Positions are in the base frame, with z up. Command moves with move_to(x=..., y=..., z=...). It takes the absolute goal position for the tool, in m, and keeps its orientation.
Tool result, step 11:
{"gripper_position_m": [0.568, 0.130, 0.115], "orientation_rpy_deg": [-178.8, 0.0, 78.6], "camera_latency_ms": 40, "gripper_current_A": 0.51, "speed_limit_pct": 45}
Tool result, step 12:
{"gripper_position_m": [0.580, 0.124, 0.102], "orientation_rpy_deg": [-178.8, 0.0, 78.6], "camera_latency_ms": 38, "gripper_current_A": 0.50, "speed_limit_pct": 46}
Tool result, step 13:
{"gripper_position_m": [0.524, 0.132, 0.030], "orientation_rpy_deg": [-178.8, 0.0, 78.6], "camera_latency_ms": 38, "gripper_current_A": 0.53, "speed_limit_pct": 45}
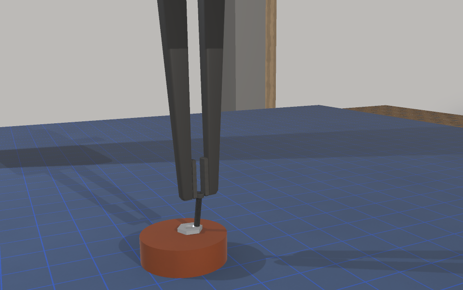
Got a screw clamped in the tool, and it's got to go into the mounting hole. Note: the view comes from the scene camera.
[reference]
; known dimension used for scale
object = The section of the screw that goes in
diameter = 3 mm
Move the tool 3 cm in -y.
move_to(x=0.524, y=0.102, z=0.030)
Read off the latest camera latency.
38 ms
